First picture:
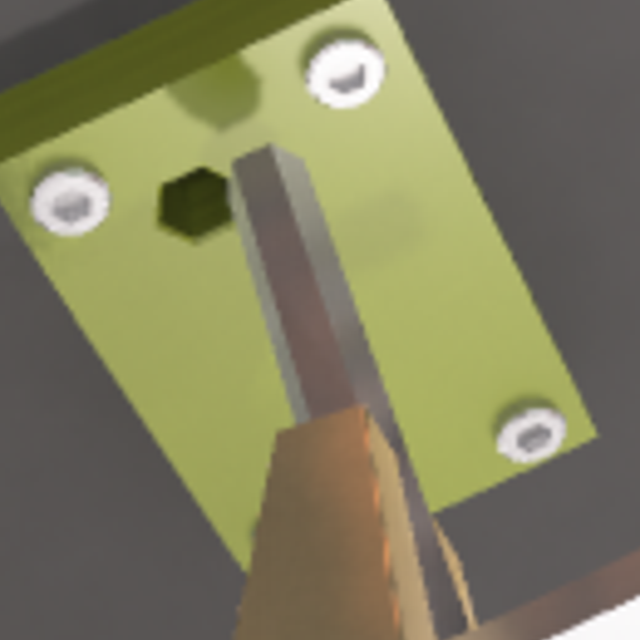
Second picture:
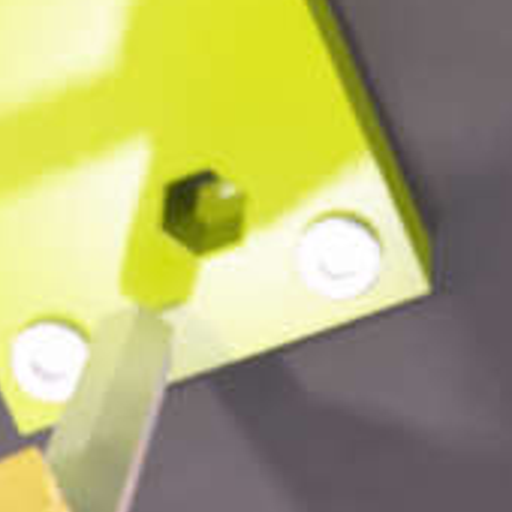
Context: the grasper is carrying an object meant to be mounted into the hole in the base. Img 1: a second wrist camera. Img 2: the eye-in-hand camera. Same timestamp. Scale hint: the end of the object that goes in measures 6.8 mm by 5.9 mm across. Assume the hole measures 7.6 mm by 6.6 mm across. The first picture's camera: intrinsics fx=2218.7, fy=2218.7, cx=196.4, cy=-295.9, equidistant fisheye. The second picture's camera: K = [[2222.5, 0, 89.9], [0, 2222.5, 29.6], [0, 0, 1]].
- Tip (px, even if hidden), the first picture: (265,175)
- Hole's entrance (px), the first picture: (199,205)
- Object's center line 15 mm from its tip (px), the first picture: (300,285)
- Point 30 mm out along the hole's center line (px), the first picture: (261,434)
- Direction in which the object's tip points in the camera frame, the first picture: [-0.15, -0.37, 0.92]
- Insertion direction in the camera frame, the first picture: [-0.15, -0.37, 0.92]
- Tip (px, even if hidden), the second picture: (136,340)
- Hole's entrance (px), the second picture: (202,214)
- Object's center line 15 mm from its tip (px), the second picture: (107,421)
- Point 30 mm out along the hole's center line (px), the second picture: (153,364)
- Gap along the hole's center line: 7.6 mm
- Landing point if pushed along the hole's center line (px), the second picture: (149,303)
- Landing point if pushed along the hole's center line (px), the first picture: (248,124)
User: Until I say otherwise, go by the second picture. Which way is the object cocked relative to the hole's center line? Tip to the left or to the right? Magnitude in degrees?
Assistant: 0 deg
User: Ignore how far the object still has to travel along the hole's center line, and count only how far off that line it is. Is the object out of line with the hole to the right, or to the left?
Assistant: left
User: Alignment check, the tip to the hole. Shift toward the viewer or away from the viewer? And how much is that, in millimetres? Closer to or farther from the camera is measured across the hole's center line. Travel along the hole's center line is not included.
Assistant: 8.7 mm toward
